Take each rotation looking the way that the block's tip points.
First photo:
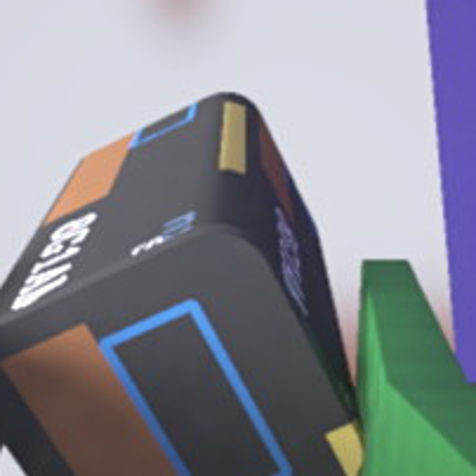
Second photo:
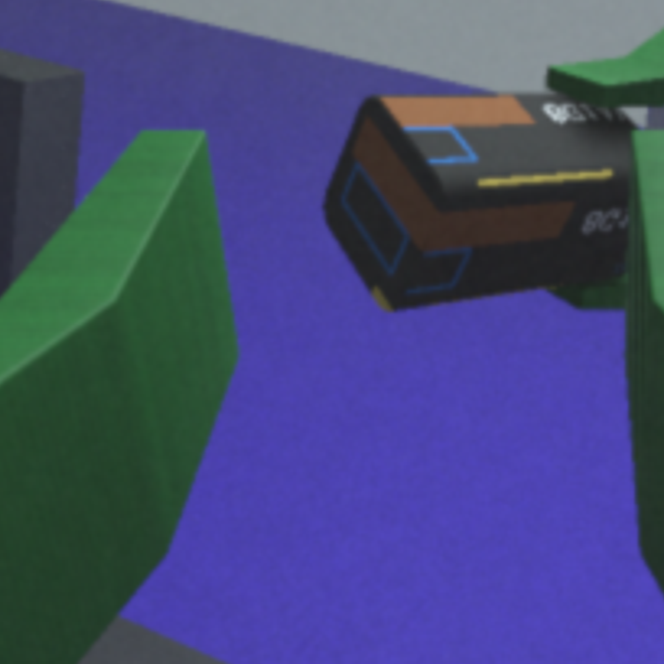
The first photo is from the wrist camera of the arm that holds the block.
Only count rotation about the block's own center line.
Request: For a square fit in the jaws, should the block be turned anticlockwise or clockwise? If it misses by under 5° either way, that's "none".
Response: Clockwise

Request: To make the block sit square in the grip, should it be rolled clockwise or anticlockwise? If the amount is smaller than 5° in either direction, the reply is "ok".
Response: Clockwise
